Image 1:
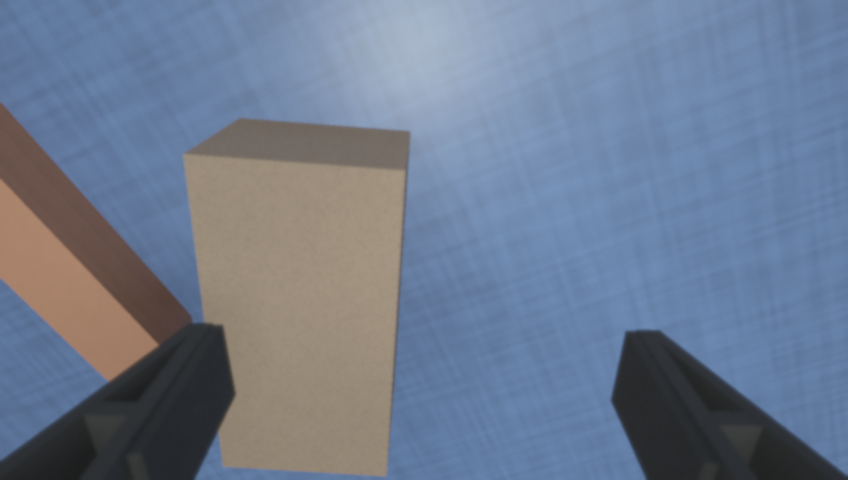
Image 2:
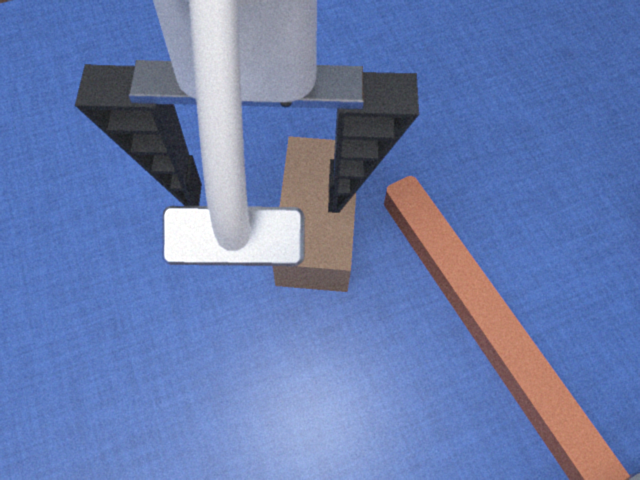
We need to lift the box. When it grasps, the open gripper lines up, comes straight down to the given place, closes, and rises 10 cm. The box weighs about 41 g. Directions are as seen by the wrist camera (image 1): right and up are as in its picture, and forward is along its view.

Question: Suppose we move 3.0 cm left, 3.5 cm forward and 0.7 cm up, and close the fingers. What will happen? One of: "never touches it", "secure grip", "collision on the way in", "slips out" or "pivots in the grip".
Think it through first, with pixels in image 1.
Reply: Open fingertips: (167, 303) and (453, 307)
Their height above the table: 3.0 cm
Way in: clear.
The fingers overlap it by 0.7 cm from their tips.
Width at the pads: 4.8 cm
Once gripped, the pads press on it head-on.
Weight: about 41 g
Center of mass: (315, 301), 0.6 cm horizontally from the middle of where it's gripped
The pads can hold that.
Answer: secure grip

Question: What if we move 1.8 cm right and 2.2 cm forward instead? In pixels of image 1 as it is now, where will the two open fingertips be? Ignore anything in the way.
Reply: (340, 338) and (656, 343)
